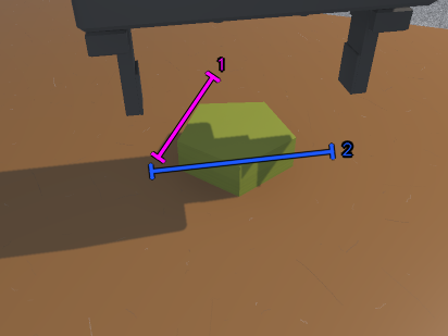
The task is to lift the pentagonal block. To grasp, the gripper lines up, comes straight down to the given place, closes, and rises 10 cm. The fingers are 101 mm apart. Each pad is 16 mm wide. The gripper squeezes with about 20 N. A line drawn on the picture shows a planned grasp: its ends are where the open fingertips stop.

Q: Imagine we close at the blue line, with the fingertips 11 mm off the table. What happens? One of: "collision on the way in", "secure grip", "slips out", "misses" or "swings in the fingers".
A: secure grip
